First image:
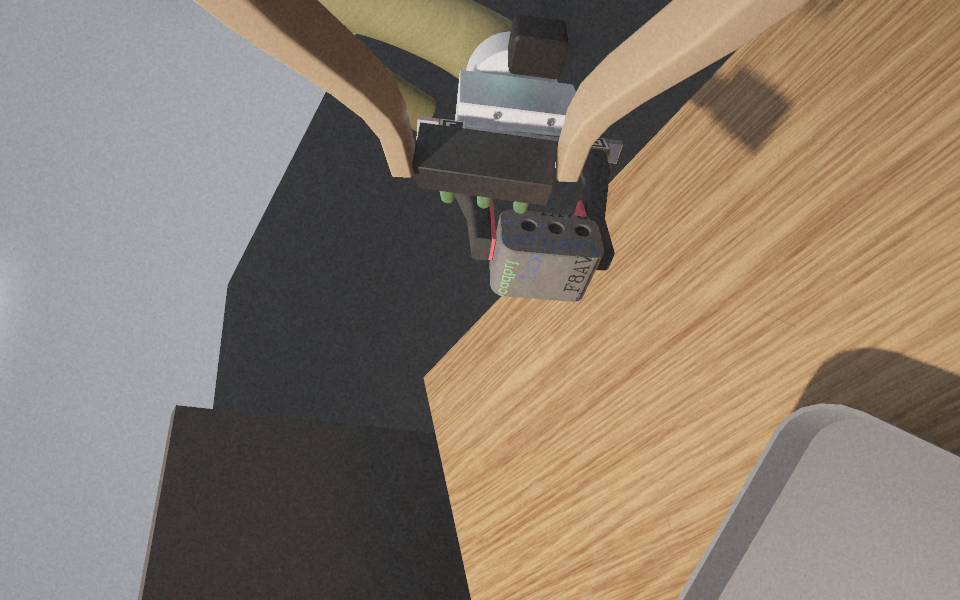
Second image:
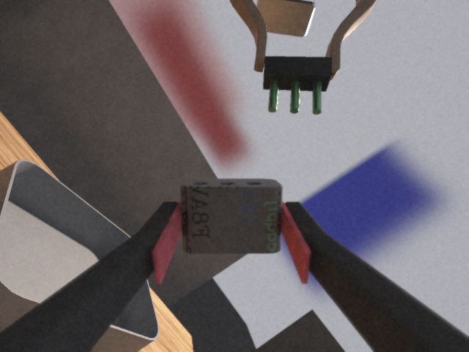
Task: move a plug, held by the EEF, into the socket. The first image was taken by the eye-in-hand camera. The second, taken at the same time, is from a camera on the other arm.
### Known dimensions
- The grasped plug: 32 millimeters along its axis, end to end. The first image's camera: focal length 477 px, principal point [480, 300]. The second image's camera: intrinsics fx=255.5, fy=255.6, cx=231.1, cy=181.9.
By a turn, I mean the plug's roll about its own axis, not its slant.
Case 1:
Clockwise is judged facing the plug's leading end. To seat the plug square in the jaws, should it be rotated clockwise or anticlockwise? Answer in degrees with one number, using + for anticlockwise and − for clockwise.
-7
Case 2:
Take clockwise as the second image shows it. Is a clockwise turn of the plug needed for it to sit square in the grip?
yes
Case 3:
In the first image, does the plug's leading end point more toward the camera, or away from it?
away
